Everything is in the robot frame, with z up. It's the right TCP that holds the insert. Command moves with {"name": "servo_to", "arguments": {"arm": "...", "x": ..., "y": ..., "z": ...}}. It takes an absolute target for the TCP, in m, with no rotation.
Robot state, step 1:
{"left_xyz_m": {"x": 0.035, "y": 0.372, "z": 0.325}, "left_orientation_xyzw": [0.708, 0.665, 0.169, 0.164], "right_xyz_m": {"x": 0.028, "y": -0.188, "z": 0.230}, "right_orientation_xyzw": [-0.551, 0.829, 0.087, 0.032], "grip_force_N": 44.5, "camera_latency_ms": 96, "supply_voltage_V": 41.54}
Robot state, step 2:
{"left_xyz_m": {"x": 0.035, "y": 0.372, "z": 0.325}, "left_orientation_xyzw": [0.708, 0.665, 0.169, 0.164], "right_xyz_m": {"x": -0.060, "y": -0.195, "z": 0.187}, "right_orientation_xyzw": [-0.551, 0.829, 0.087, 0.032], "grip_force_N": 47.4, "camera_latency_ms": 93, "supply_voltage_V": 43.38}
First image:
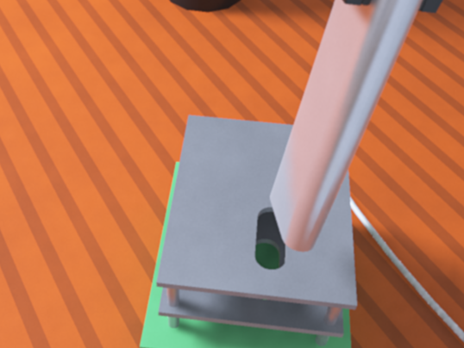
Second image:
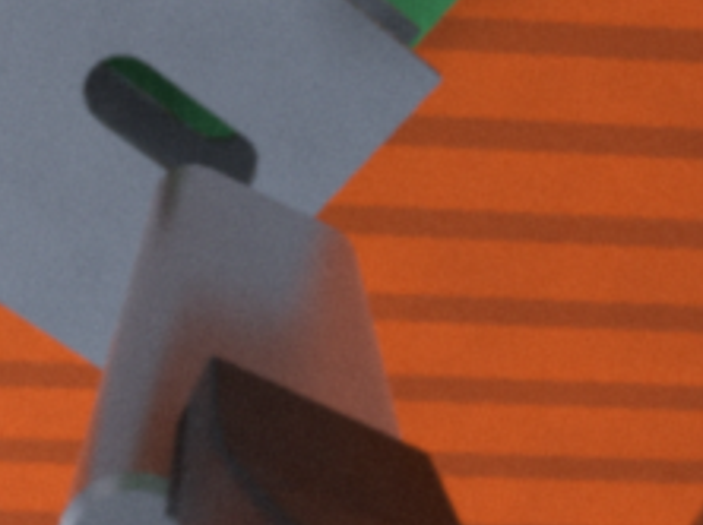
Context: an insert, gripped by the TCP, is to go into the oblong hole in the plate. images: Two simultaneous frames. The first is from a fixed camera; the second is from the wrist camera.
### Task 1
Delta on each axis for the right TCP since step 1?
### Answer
{"x": -0.088, "y": -0.007, "z": -0.043}
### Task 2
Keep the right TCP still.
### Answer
{"name": "servo_to", "arguments": {"arm": "right", "x": -0.060, "y": -0.195, "z": 0.187}}
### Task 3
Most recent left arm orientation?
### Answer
[0.708, 0.665, 0.169, 0.164]
